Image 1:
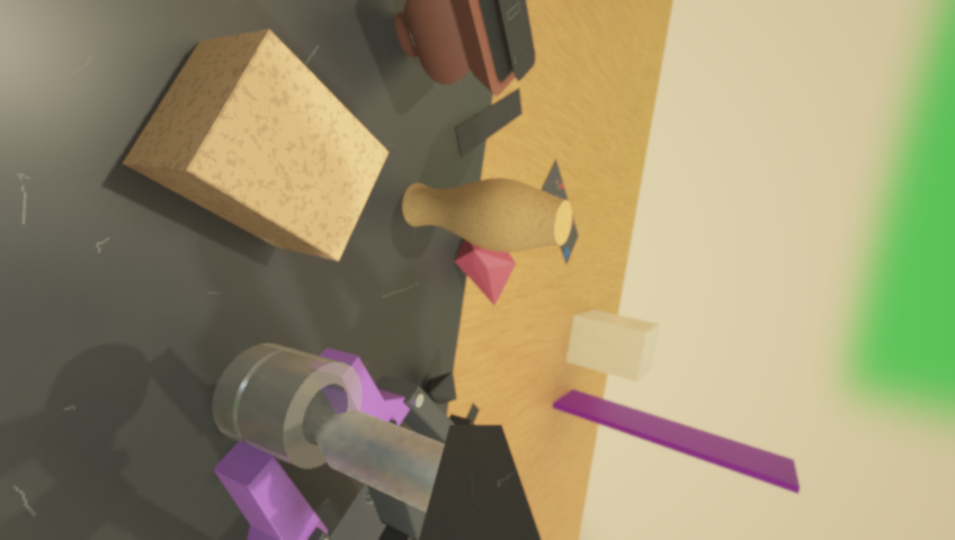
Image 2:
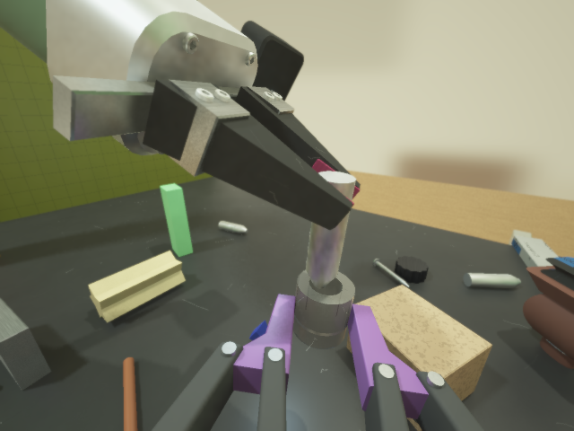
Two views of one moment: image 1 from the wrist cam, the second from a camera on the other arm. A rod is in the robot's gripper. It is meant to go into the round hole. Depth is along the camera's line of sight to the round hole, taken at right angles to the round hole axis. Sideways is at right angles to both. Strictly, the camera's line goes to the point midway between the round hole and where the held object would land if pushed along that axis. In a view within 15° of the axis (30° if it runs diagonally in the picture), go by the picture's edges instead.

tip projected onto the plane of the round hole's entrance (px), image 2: (319, 285)
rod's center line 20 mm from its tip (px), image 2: (325, 245)
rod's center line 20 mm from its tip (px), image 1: (389, 457)
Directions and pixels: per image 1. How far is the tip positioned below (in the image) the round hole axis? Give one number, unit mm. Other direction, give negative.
+3.3
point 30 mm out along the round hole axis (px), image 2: (337, 221)
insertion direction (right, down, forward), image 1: [-0.89, -0.12, 0.44]
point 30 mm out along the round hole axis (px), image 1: (431, 450)
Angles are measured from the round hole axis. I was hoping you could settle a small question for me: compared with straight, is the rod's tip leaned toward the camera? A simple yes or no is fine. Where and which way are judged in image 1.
Yes
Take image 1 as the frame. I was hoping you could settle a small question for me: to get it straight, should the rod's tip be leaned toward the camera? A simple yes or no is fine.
No
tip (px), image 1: (321, 427)
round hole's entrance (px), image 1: (326, 414)
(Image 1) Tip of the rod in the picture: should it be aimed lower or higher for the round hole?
lower
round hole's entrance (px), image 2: (325, 284)
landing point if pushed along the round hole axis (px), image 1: (320, 427)
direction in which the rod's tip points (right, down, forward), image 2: [-0.06, 0.89, 0.45]
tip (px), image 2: (319, 284)
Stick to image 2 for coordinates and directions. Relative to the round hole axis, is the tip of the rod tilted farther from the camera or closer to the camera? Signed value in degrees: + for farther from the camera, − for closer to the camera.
+4
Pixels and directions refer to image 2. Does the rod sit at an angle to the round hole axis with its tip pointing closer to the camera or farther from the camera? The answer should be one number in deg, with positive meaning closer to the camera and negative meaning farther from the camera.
-4
